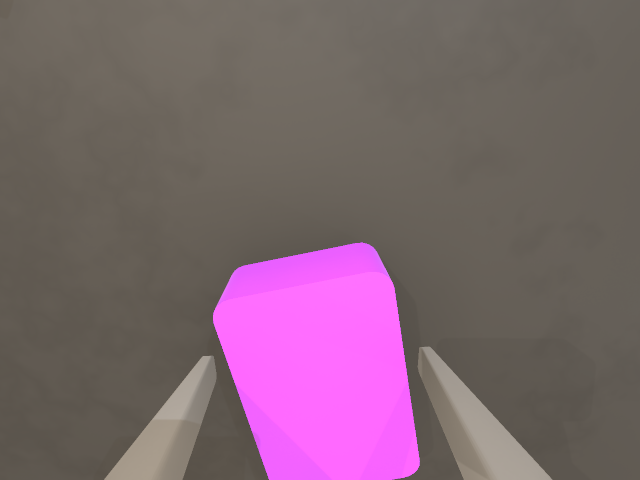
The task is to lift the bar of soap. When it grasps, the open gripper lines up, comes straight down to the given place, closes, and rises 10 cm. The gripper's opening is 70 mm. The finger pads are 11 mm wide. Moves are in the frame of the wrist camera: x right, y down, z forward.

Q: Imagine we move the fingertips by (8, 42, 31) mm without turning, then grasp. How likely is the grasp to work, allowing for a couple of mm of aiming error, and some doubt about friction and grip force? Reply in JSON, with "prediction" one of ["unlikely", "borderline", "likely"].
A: {"prediction": "likely"}

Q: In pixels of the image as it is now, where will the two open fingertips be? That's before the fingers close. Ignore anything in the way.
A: (254, 436) and (416, 428)
